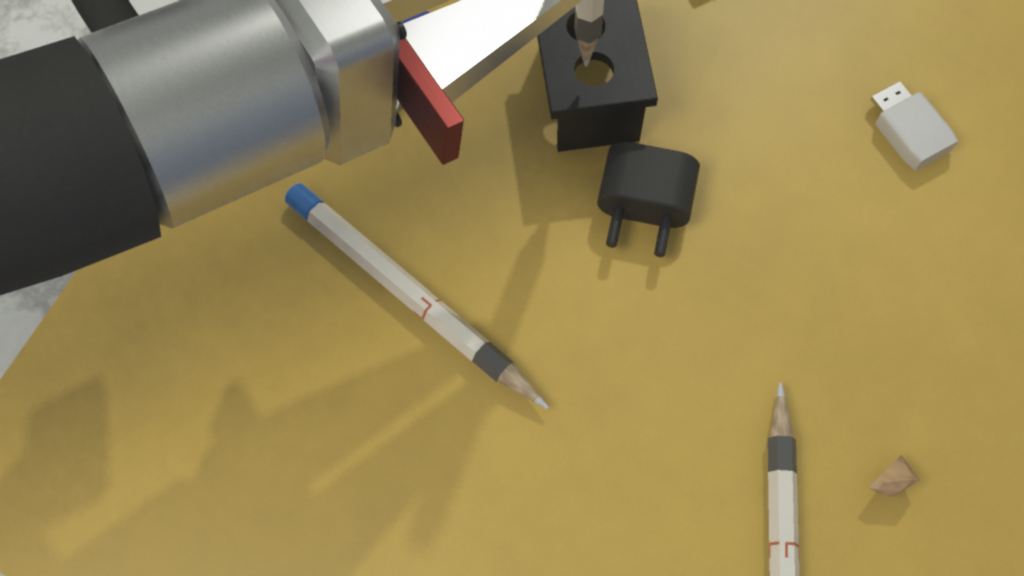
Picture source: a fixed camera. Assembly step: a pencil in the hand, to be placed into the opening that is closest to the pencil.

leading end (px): (586, 65)
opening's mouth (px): (594, 68)
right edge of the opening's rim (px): (614, 70)
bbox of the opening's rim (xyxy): [574, 51, 614, 86]
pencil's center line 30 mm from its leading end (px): (588, 16)
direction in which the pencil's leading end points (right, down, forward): [0.04, 0.38, 0.92]
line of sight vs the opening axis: 33°
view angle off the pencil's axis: 34°
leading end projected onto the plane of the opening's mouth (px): (585, 78)
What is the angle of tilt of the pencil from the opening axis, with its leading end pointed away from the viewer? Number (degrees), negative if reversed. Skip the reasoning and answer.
-1
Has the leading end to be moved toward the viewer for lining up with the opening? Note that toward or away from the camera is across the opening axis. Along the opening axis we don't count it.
no
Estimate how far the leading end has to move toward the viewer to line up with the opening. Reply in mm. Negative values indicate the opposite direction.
-4.6
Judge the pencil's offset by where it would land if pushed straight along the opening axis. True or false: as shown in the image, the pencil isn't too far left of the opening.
False
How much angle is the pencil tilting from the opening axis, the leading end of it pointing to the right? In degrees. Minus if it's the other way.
1
